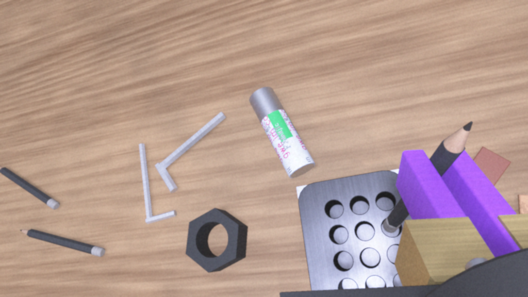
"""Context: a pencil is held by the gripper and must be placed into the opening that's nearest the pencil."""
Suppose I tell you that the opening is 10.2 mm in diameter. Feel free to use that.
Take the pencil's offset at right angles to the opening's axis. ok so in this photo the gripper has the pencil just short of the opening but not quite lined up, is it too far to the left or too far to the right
too far to the left
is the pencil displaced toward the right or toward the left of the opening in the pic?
toward the left
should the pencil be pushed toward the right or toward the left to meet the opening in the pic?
toward the right
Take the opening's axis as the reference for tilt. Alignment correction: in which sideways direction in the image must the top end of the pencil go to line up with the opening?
Left
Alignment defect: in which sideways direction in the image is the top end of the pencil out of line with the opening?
Right
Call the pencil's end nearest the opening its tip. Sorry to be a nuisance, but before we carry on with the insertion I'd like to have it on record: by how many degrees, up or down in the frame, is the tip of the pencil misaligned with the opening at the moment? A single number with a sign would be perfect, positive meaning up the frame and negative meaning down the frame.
-15°
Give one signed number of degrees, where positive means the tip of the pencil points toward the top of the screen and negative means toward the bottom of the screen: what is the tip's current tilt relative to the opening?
-15
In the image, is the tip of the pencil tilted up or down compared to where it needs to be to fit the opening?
down
